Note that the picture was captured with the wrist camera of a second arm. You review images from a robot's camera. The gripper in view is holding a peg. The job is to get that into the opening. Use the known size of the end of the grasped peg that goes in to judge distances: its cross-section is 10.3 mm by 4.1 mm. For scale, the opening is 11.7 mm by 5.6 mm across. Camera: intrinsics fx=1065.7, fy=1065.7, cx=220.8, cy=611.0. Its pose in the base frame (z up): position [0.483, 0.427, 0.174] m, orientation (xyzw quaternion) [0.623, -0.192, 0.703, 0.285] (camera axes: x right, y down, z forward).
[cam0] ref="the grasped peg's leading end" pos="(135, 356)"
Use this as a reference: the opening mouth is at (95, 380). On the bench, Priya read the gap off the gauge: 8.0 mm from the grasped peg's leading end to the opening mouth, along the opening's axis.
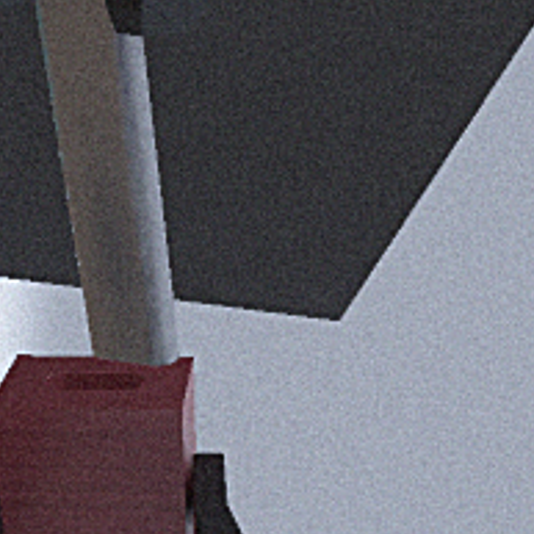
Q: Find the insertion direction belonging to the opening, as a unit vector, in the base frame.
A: [-0.10, -0.98, 0.16]

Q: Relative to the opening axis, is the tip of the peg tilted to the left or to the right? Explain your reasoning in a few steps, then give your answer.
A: Tip at (135, 356)
30 mm back along its center line: (90, 32)
If it were straight, that would be at (117, 31)
The difference has a component of 27.6 px to the left
At about 11.29 px/mm, that's 27.6 / 11.29 = 2.4 mm
Its back end leans asin(2.4 / 30) = 5° that way, so its tip points to the right
Final answer: right

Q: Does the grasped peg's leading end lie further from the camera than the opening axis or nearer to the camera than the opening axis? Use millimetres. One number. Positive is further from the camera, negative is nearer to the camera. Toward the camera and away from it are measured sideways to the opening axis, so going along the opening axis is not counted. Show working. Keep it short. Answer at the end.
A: Tip at (135, 356), opening at (95, 380)
Gap along the axis ≈ 8.0 mm
Pushed straight in, it lands at (139, 427)
Its miss has a component of 48.9 px nearer to the camera
Scale that way ≈ 3.49 px/mm
Offset = 48.9 / 3.49 = 14.0 mm
Final answer: -14.0

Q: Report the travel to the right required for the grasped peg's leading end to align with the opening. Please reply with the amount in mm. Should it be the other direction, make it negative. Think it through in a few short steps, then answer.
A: Tip at (135, 356), opening at (95, 380)
Gap along the axis ≈ 8.0 mm
Pushed straight in, it lands at (139, 427)
Its miss has a component of 41.4 px to the right
Scale that way ≈ 8.8 px/mm
Offset = 41.4 / 8.8 = 4.7 mm
Final answer: -4.7

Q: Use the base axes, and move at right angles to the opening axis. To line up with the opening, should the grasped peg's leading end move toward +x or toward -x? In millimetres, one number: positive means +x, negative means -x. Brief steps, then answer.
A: Move to the right ≈ -4.7 mm, along [0.05, 0.16, 0.99]
Move further from the camera ≈ 14.0 mm, along [0.99, -0.11, -0.03]
x: -4.7 × 0.05 + 14.0 × 0.99 = 13.6 mm
Final answer: 13.6

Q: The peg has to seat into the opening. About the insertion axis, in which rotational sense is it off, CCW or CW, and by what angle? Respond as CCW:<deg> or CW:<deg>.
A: CW:28

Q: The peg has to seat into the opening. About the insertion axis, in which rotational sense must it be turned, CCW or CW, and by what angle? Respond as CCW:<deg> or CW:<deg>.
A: CCW:28

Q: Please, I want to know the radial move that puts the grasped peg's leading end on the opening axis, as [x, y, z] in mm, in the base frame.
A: [13.7, -2.2, -5.0]
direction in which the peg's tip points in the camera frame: [0.09, 0.83, 0.55]
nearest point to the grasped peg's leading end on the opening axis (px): (89, 314)
